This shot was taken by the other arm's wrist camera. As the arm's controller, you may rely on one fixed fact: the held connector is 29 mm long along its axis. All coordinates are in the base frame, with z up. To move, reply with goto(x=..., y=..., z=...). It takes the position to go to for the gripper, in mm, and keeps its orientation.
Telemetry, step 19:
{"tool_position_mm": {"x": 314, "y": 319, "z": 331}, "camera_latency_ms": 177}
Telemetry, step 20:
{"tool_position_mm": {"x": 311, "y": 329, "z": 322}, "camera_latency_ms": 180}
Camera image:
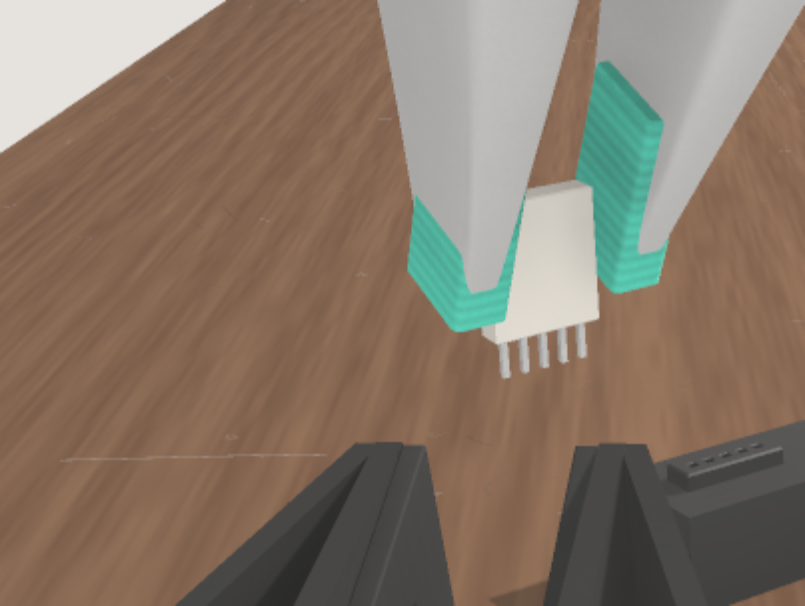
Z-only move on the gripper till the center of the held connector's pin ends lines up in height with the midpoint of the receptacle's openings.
goto(x=311, y=329, z=298)
